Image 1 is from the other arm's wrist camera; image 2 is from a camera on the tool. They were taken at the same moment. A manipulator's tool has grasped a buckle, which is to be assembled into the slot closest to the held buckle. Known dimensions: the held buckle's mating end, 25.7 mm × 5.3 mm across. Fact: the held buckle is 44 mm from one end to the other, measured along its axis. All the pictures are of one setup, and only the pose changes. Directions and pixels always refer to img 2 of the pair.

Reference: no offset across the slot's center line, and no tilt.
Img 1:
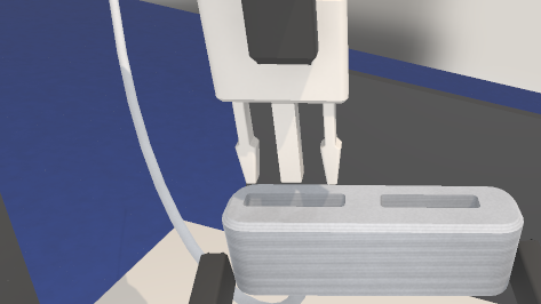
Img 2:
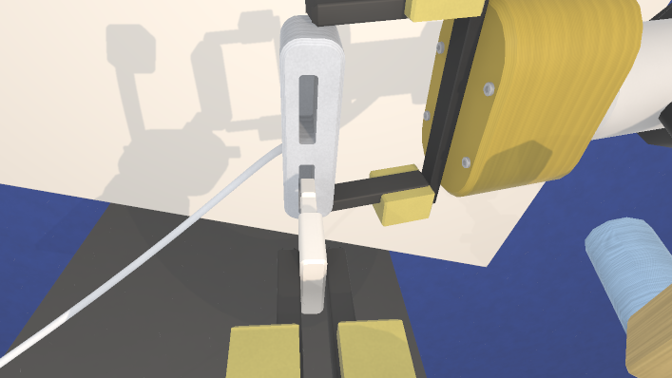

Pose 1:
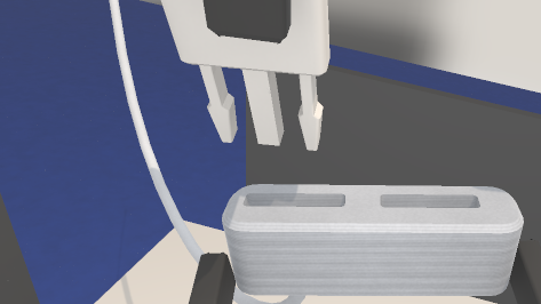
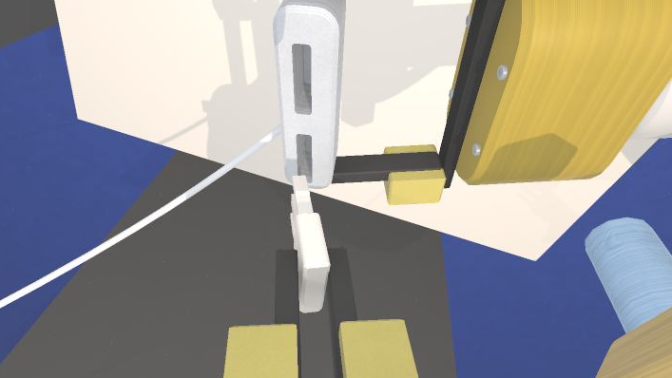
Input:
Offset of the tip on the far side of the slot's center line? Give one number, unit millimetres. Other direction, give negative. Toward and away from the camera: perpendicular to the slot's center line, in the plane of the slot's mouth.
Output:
+4.0
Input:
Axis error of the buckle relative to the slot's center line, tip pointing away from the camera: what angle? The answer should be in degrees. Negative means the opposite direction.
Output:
+5
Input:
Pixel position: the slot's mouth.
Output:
(304, 160)

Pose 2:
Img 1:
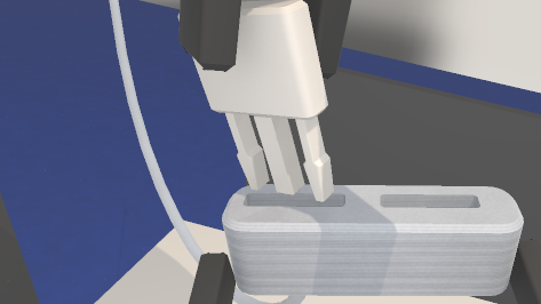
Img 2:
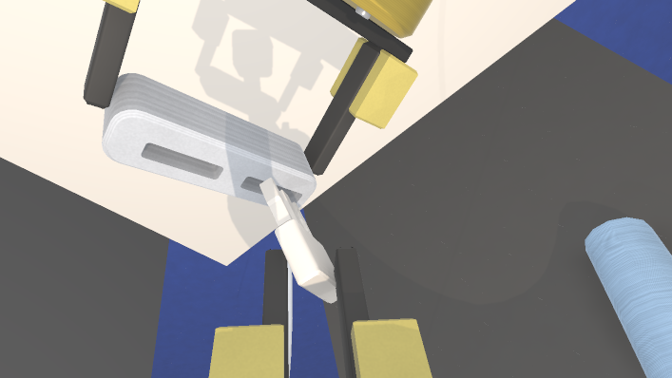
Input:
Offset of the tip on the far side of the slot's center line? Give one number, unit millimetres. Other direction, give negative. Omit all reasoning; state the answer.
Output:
-1.4
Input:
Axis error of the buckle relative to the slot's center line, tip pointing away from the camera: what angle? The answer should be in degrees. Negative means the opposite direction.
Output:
-6
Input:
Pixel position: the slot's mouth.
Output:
(272, 191)

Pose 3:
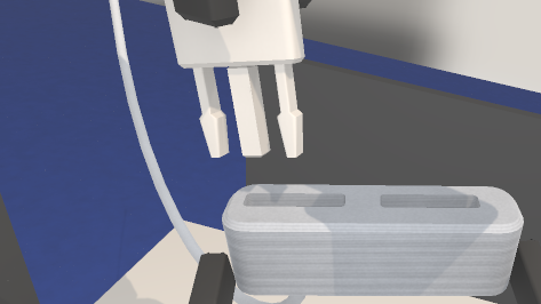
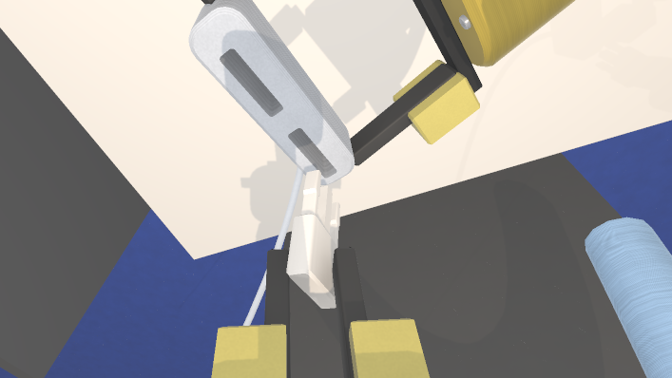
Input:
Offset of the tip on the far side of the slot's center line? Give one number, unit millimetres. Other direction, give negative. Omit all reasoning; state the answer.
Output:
+8.6
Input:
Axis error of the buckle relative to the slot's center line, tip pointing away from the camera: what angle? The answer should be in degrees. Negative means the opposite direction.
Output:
-10
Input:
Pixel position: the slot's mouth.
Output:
(313, 154)

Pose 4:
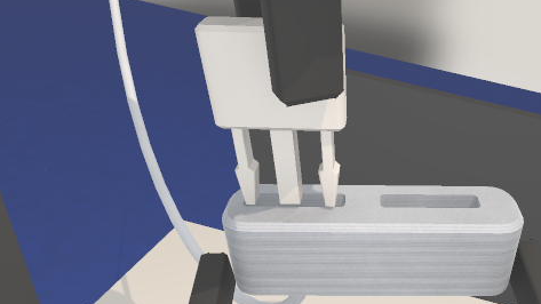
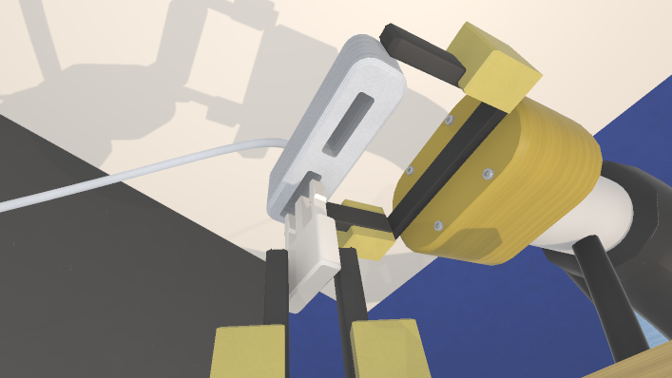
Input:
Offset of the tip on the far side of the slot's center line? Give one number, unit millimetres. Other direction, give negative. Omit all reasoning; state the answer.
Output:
+1.3
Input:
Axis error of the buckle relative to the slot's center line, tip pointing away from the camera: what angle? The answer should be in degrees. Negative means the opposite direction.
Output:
-1
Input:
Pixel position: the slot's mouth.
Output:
(300, 196)
